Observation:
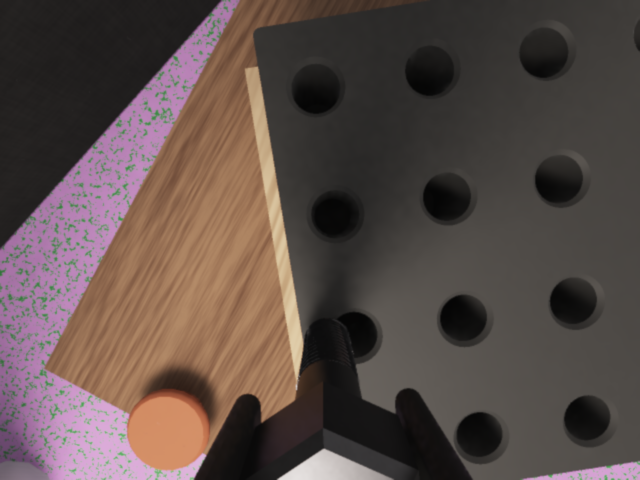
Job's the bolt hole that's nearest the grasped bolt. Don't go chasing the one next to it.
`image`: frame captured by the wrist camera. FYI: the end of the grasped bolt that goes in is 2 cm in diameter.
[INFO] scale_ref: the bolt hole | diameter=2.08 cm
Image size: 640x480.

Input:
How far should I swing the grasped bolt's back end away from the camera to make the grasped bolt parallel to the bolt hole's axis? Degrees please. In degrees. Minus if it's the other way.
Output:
-1.5
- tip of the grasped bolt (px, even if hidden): (326,339)
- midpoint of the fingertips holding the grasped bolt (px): (329,433)
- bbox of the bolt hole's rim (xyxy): [330, 312, 378, 359]
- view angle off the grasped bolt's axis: 19.9°
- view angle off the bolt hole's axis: 18.5°
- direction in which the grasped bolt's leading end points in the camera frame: [-0.01, -0.08, 1.00]
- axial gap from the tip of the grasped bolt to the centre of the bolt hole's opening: 0.4 mm
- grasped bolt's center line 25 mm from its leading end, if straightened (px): (327,361)
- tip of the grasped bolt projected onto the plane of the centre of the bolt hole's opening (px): (326,338)
